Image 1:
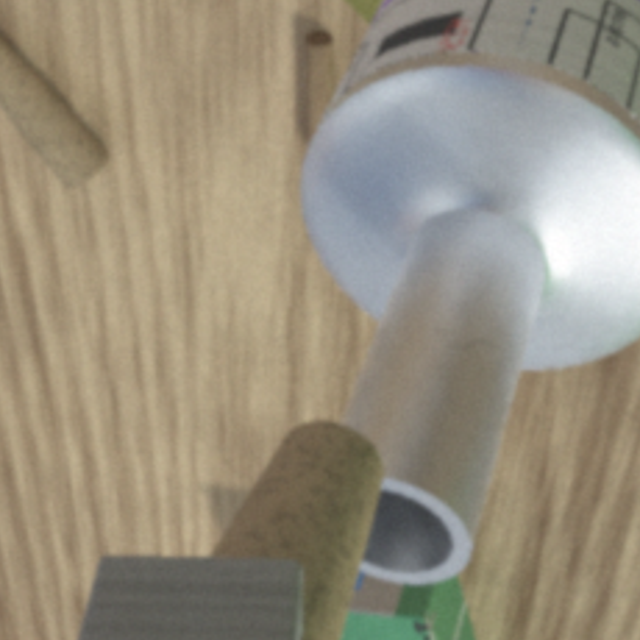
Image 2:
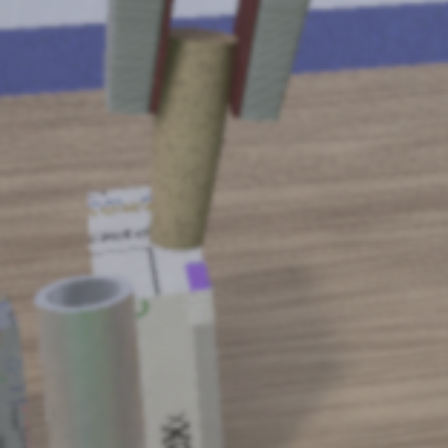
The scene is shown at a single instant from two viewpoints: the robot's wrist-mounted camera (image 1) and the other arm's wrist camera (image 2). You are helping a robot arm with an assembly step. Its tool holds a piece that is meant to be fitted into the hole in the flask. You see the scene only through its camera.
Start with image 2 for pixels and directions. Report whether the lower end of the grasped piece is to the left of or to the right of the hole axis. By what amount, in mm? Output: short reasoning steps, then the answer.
Tip at [176, 242], hole at [84, 292]
Gap along the axis ≈ 5.7 mm
Pushed straight in, it lands at [178, 272]
Its miss has a component of 95.5 px to the right
Scale that way ≈ 6.03 px/mm
Offset = 95.5 / 6.03 = 15.8 mm
=> 15.8 mm right

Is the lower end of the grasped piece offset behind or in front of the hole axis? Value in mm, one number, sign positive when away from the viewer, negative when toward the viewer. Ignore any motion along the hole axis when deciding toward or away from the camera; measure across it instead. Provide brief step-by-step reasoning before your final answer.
Image 2: tip at [176, 242], hole at [84, 292]
Image 1: tip at [332, 463], hole at [388, 531]
Let g be the gap along the axis, d the offset away from image 2's camera, and s the offset to the right in image 2
s ≈ 15.8 mm
In image 2 it looks 6.7 mm out along the axis: 0.93 g + 0.36 d - 0.01 s = 6.7
In image 1 it looks -6.3 mm across the axis (right is positive): -0.99 d - 0.13 s = -6.3
Solving: g = 5.7 mm, d = 4.3 mm
=> 4.3

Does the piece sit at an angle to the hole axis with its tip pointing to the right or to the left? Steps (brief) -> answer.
Tip at [176, 242]
30 mm back along its center line: [195, 78]
If it were straight, that would be at [164, 78]
The difference has a component of 30.7 px to the right
At about 6.02 px/mm, that's 30.7 / 6.02 = 5.1 mm
Its back end leans asin(5.1 / 30) = 10° that way, so its tip points to the left
=> left
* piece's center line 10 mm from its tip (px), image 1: [295, 547]
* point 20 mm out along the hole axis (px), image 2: [74, 181]
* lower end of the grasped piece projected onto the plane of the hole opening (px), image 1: [351, 413]
